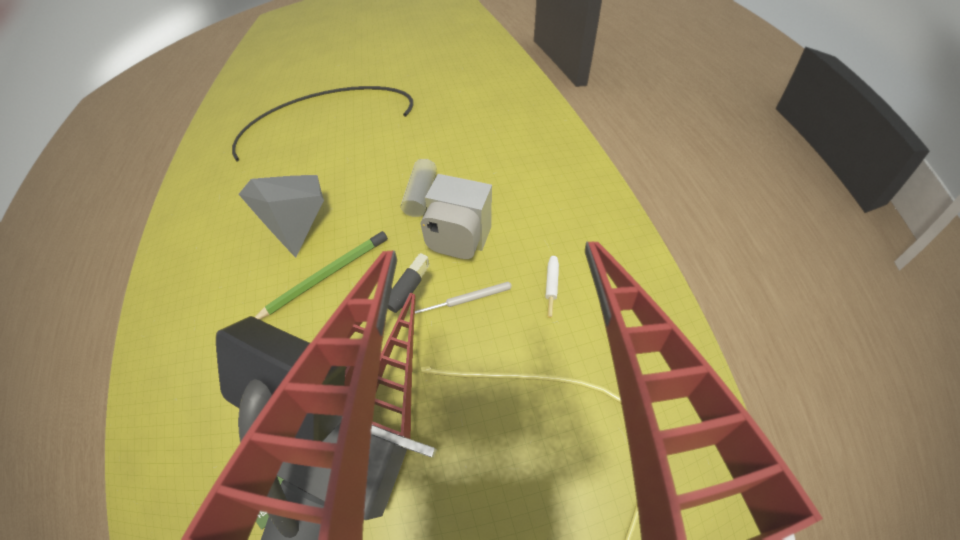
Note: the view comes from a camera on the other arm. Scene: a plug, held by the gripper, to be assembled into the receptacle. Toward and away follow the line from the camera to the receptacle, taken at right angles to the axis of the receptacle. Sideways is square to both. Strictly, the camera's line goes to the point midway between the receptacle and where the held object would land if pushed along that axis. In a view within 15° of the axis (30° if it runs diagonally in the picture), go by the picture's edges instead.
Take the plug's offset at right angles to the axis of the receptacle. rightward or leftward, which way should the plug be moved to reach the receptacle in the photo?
leftward
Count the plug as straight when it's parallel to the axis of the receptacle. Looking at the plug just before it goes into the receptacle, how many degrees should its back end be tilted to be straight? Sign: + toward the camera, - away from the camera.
+5°
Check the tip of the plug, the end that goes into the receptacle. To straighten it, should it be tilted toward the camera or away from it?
Away from it
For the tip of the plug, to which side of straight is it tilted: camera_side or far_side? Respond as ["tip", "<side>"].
["tip", "camera_side"]
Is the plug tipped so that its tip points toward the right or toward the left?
Its tip points toward the right.
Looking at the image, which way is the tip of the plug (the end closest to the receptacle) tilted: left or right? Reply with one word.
right
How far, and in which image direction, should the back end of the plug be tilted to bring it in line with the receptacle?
10° to the right
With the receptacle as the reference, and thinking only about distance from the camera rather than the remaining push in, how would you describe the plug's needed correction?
Closer to the camera
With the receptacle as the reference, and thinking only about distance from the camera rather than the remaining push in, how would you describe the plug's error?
Further from the camera than the target
